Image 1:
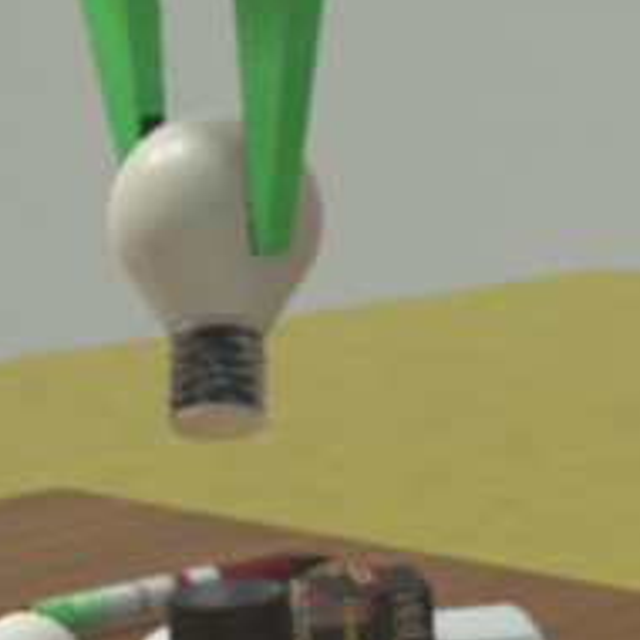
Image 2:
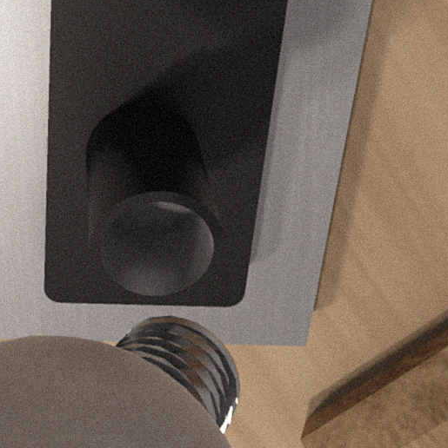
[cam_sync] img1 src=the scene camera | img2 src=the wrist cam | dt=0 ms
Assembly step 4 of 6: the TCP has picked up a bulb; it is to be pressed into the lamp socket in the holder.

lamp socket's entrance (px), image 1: (228, 592)
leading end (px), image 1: (218, 426)
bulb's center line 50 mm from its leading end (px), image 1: (217, 158)
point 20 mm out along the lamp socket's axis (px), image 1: (220, 477)
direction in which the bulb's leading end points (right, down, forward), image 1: [0.08, 0.92, -0.38]
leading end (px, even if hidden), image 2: (177, 377)
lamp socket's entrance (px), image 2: (157, 250)
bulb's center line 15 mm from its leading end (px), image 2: (137, 429)
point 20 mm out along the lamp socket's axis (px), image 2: (170, 332)
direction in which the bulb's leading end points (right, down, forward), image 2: [0.40, -0.15, 0.90]
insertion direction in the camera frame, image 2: [0.00, -0.45, 0.89]
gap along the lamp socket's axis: 29 mm
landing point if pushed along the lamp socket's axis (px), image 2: (157, 249)
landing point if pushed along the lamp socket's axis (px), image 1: (228, 592)
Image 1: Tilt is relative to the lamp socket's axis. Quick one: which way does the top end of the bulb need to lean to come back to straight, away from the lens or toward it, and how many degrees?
Toward the lens, 29°
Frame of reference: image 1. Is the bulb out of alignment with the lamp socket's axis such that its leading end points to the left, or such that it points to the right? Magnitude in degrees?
left, 3°
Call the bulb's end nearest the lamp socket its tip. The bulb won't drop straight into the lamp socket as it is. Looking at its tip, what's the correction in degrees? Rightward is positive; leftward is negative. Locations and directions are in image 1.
+3°
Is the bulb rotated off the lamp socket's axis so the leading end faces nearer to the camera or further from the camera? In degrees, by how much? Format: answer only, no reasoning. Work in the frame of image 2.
further, 21°
